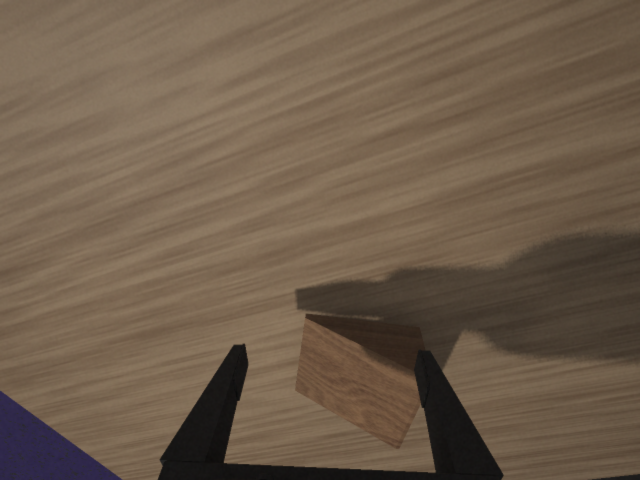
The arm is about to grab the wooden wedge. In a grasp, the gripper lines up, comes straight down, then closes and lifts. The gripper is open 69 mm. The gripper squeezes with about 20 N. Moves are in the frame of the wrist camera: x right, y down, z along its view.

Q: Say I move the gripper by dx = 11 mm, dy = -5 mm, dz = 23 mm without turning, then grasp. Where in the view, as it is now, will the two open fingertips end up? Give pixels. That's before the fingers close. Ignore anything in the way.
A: [280, 327] and [426, 332]

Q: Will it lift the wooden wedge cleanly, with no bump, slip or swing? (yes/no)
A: no

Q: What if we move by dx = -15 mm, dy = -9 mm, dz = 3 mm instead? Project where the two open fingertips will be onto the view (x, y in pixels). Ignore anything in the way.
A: [212, 330] and [377, 335]

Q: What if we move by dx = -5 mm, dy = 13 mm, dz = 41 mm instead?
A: [252, 353] and [384, 358]
